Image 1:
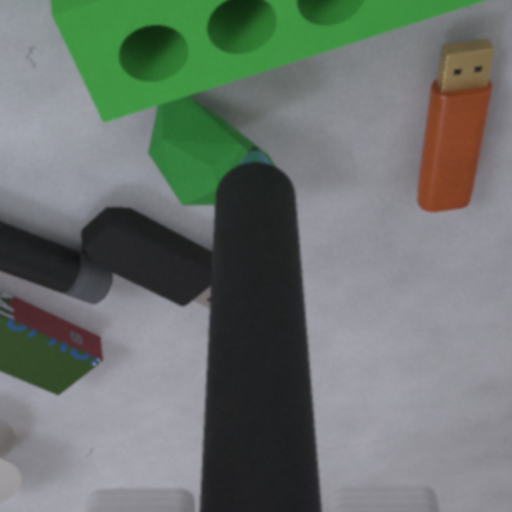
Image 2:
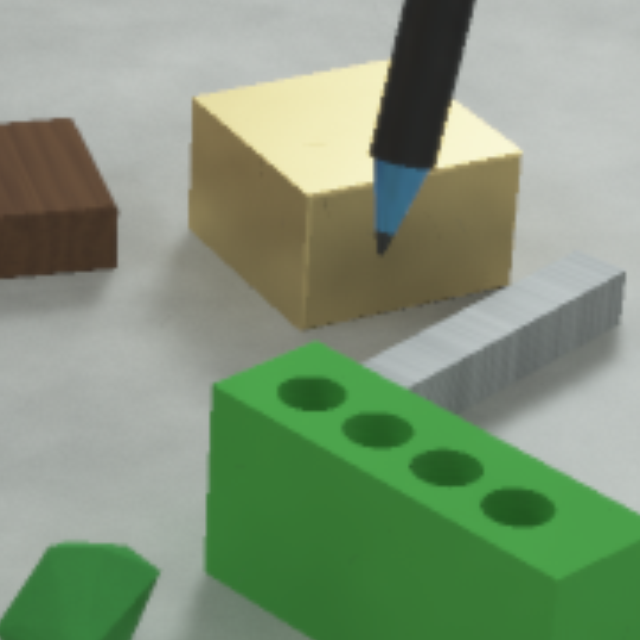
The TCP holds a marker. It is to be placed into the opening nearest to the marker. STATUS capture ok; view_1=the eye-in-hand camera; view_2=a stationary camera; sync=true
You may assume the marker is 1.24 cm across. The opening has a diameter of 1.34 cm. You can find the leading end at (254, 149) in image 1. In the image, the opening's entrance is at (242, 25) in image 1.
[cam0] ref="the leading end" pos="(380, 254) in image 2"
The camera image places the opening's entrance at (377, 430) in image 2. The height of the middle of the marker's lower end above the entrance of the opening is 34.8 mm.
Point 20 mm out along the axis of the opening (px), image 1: (261, 92)
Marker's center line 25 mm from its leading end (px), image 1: (255, 222)
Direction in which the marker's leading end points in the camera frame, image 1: [0.02, -0.50, 0.86]
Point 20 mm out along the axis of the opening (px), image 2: (384, 335)
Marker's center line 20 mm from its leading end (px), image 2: (405, 147)
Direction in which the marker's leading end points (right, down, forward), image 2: [-0.19, 0.95, 0.25]
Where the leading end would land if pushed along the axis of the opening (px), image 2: (368, 419)
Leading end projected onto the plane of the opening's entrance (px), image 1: (221, 26)
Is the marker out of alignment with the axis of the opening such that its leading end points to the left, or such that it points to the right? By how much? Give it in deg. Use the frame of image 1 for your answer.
6 deg right
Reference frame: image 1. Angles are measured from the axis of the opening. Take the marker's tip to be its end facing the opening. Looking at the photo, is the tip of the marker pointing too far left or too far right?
It's pointing too far right.
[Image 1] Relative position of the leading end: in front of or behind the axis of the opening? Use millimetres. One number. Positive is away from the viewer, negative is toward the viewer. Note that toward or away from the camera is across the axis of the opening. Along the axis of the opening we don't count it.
-1.1
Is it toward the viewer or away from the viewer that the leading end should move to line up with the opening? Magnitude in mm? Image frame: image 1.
1.1 mm away
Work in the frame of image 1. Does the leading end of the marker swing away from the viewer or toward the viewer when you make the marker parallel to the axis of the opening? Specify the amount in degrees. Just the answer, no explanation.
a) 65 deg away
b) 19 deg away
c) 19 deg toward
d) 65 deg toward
c
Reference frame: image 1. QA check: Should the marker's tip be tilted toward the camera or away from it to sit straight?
The tip should be tilted 19° toward the camera.
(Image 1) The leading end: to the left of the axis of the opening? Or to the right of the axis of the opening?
Left
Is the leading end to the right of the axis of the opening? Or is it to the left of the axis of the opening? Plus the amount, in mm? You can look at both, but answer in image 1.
3.8 mm left
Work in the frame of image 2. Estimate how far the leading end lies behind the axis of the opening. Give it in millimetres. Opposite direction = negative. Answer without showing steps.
3.5
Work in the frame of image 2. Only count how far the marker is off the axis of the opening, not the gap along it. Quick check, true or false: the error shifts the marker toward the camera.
False
